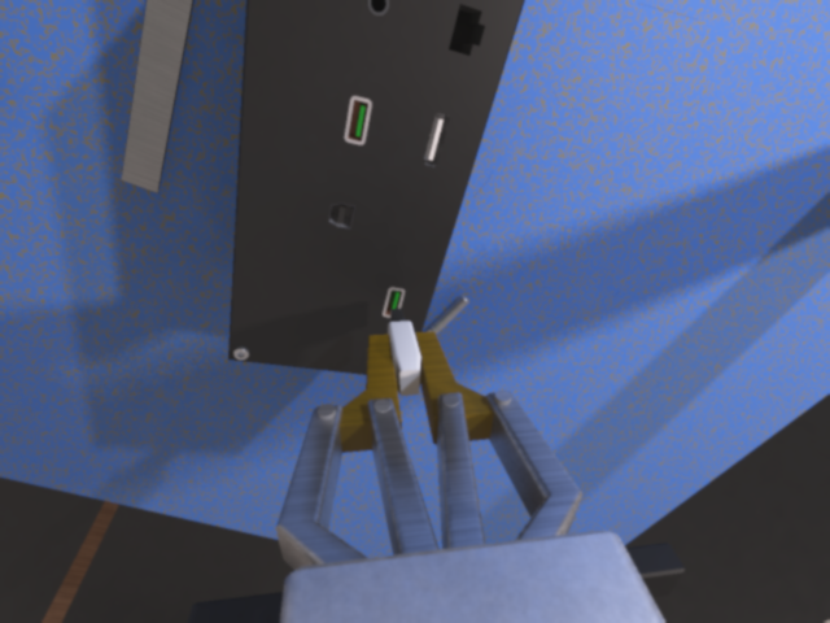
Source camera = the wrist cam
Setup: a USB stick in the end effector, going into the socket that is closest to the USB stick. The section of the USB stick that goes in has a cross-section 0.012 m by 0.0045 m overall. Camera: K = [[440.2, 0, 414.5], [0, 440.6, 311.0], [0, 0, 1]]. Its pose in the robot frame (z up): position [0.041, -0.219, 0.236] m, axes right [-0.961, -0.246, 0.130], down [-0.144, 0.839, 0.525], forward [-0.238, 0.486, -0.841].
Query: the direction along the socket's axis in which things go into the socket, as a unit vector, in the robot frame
[0.00, 0.00, -1.00]
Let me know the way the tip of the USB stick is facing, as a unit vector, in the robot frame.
[0.00, 0.07, -1.00]
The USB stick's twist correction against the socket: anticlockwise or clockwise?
The twist correction is clockwise.
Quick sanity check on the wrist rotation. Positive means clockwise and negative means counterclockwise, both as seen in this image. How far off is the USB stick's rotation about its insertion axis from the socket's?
-13°
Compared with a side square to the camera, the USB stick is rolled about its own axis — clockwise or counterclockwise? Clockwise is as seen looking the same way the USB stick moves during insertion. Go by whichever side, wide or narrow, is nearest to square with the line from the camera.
clockwise
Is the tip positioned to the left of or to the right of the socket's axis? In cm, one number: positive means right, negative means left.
0.0
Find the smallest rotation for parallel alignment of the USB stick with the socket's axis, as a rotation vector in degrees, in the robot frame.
[-4, 0, 0]
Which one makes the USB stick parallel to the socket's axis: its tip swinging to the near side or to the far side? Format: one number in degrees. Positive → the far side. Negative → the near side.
-4
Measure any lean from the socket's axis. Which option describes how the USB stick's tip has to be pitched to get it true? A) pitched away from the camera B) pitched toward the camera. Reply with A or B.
B
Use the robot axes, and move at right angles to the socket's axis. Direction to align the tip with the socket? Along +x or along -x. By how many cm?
0.0 cm
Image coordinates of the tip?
[396, 321]
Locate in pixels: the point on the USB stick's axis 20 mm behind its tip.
[402, 349]
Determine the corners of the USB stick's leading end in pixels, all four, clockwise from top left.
[390, 308], [401, 307], [402, 334], [390, 335]
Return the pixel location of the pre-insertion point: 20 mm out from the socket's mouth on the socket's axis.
[398, 329]
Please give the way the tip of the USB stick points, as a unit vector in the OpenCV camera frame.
[-0.15, -0.47, 0.87]
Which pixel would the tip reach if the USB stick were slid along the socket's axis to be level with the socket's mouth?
[393, 304]
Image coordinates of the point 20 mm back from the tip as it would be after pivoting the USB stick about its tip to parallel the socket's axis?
[401, 352]
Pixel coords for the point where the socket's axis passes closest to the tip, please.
[396, 320]
